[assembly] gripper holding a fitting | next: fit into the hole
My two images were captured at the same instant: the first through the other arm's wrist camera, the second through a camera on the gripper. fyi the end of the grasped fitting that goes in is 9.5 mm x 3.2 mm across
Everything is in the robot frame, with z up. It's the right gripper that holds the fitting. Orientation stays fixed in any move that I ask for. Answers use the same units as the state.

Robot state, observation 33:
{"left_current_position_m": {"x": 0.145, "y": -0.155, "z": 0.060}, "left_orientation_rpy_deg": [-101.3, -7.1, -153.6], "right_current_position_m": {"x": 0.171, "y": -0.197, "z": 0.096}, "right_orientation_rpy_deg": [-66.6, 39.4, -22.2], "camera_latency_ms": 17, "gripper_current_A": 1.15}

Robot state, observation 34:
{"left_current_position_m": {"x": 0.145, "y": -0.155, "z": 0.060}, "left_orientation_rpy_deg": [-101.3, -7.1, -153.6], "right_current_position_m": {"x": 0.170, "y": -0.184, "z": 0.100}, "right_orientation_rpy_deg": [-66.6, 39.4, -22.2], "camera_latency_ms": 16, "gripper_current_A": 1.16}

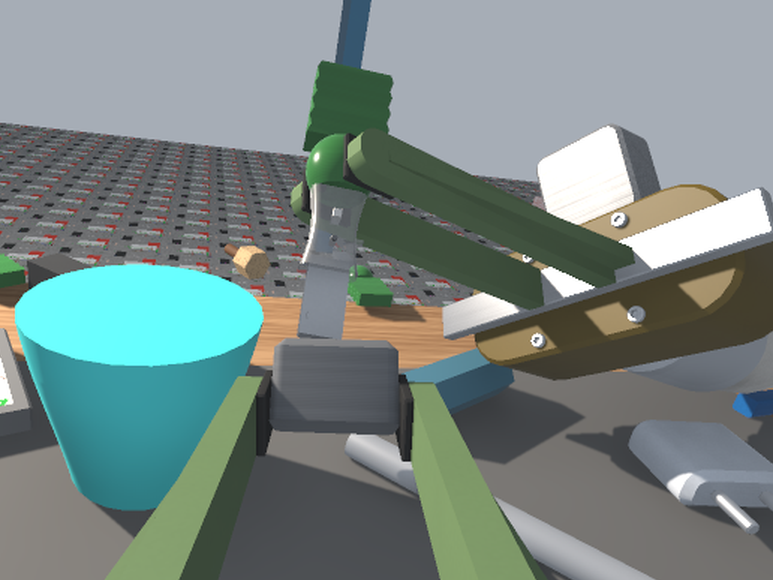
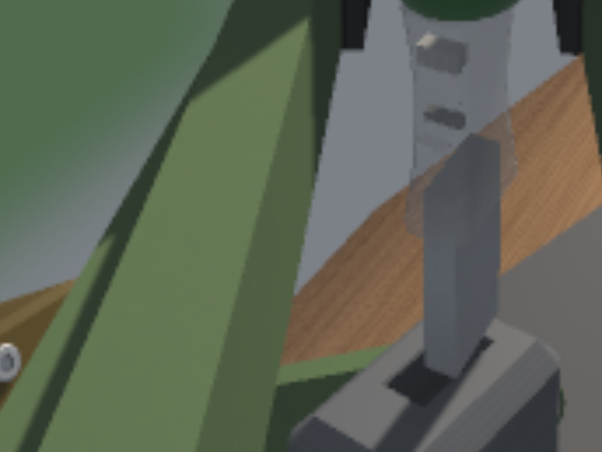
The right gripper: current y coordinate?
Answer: -0.184
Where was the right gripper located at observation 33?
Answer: {"x": 0.171, "y": -0.197, "z": 0.096}
